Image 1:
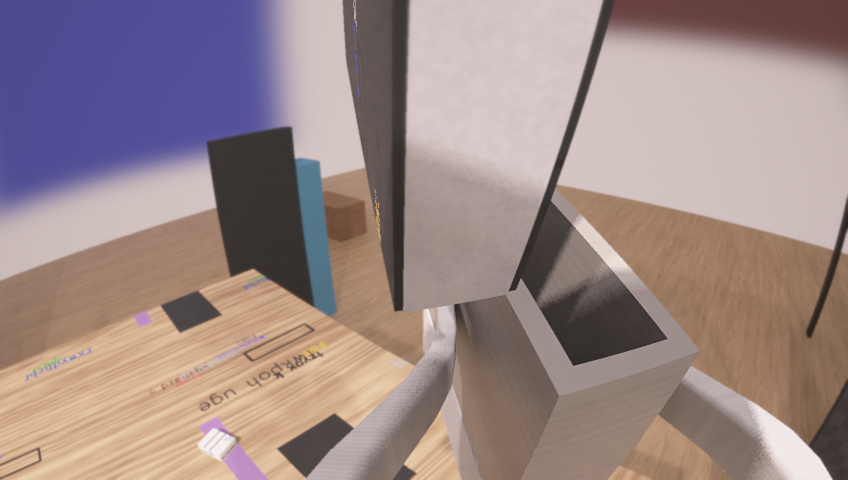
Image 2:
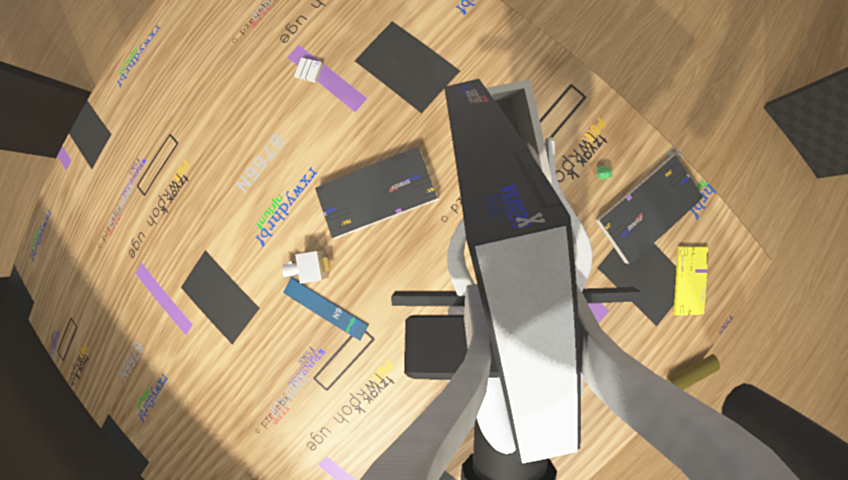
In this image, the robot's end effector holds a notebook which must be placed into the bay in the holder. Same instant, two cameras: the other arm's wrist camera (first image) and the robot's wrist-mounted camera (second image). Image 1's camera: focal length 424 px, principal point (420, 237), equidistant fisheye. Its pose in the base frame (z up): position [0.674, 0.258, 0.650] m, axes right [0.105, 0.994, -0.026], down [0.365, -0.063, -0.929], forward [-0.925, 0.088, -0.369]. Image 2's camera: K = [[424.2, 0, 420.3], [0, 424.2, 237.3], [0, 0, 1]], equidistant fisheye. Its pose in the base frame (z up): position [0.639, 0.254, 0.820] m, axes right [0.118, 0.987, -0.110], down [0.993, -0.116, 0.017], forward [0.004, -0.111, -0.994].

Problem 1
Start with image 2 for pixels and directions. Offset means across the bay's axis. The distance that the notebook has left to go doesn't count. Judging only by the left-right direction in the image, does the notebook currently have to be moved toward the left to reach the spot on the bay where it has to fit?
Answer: No
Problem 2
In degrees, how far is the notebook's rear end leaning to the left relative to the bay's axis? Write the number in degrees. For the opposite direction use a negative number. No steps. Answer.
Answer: -2
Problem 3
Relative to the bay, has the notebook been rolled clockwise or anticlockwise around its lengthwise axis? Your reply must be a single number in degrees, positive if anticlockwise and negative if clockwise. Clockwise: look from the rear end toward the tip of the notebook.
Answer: 1
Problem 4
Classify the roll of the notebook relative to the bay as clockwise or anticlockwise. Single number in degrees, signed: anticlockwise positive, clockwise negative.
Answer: 1
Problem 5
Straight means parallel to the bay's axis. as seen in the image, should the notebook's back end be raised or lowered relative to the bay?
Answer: it should be raised.
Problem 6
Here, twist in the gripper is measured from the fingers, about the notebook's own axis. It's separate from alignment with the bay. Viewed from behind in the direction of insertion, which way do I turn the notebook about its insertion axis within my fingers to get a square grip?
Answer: Clockwise
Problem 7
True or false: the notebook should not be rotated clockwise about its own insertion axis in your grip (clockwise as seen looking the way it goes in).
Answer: False
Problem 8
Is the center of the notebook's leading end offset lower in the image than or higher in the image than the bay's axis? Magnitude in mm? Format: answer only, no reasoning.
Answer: Higher, 2.2 mm
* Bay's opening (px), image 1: (531, 224)
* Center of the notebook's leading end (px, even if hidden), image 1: (406, 142)
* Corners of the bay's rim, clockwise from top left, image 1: (445, 158), (507, 154), (668, 338), (573, 366)
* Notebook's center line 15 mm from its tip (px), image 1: (408, 60)
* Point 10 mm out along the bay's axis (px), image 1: (539, 172)
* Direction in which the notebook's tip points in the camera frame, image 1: [-0.04, 0.63, 0.77]
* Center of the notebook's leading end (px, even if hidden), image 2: (478, 150)
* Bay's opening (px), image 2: (522, 155)
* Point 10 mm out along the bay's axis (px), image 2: (526, 156)
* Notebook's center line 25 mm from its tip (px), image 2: (484, 170)
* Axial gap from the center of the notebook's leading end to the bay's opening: 13.5 mm
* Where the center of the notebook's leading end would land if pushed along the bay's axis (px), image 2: (476, 149)
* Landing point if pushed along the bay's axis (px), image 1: (406, 214)
